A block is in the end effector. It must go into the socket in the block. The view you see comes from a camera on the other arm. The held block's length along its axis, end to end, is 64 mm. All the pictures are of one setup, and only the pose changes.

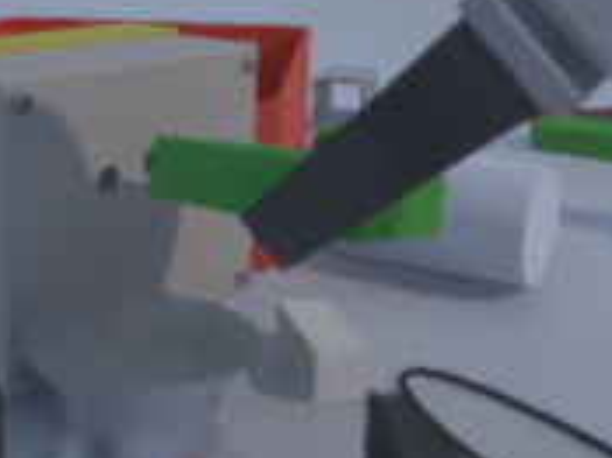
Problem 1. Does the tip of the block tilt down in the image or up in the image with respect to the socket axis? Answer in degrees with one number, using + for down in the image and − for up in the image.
0
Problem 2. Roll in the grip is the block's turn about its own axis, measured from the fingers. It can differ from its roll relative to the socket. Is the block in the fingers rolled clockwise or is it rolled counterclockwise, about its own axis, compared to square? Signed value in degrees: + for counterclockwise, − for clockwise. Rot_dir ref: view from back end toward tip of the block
-27
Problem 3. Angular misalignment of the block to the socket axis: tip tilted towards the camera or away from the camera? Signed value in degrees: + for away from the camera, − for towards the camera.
0
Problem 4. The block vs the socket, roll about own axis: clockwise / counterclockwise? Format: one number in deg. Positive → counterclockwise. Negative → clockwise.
-12
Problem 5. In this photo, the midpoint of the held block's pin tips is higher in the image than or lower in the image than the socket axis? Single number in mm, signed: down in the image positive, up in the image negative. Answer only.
-5.0
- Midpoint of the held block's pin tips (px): (177, 162)

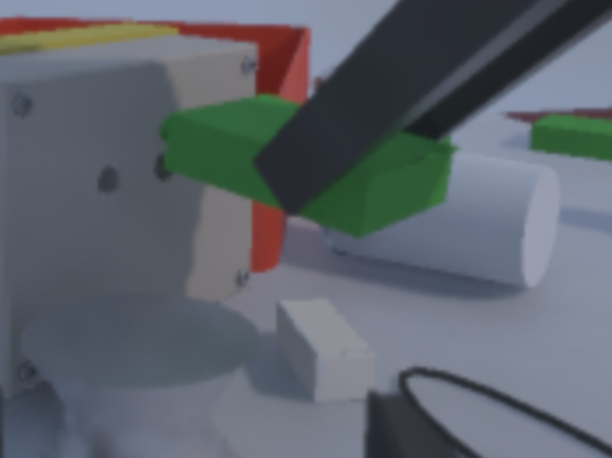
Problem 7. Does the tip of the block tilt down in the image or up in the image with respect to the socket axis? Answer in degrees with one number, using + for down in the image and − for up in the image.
-6
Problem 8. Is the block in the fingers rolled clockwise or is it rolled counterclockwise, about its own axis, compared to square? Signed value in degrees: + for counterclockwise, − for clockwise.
0
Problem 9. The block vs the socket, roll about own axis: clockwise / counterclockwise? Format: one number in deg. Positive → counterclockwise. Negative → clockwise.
0
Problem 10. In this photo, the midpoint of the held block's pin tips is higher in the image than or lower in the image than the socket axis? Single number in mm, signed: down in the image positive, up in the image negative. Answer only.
-15.9
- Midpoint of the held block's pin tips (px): (194, 122)

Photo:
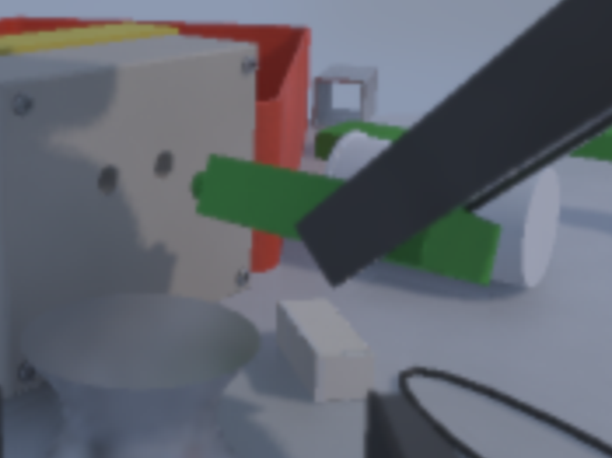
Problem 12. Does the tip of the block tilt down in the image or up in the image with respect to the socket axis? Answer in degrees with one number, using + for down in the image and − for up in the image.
0
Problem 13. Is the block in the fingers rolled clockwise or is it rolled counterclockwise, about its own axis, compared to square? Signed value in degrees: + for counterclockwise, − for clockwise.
-21
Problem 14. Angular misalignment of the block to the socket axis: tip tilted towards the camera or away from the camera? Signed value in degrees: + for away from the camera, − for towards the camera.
0
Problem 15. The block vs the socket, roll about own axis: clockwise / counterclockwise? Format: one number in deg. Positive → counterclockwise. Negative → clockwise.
-21
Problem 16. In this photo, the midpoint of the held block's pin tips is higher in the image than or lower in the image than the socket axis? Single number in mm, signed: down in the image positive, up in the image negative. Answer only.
0.1
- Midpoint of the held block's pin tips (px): (222, 192)

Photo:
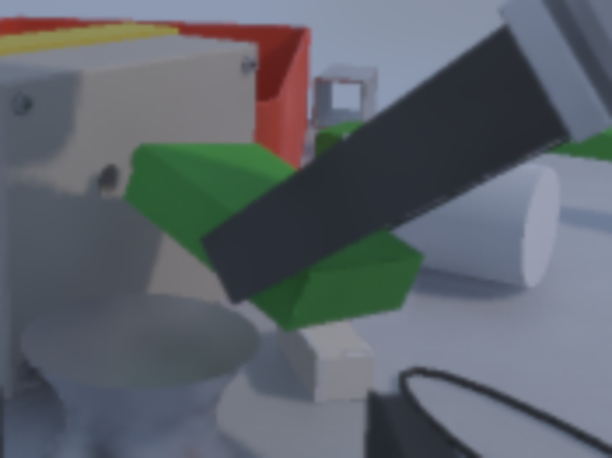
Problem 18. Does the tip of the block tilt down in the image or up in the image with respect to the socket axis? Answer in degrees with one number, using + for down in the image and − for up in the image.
-19
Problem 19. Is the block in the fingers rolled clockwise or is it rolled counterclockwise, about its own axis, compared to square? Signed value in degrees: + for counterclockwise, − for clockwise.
-5
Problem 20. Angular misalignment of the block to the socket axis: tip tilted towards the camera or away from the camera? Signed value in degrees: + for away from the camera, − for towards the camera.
5
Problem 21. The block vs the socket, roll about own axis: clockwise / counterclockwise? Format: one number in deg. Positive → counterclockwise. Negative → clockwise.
-6
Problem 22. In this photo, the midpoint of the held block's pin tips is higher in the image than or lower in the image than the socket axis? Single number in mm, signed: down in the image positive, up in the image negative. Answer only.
-6.4
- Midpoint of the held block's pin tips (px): (173, 155)

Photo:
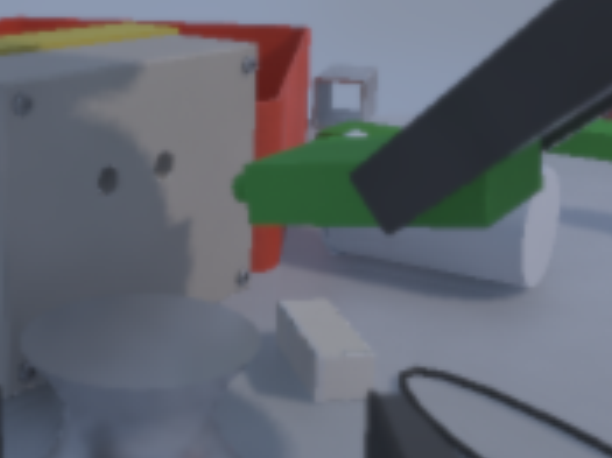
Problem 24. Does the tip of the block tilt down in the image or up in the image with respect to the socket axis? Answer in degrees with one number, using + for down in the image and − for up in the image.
11
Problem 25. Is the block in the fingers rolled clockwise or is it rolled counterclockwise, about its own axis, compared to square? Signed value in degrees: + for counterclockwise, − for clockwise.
0
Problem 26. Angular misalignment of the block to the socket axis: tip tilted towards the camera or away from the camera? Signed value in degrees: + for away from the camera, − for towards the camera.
-1
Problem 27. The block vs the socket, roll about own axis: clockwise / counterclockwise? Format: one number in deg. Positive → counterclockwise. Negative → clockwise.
0
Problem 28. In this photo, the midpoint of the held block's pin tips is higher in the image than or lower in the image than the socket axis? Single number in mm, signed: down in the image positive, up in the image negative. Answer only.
-5.0
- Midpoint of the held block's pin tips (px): (260, 179)
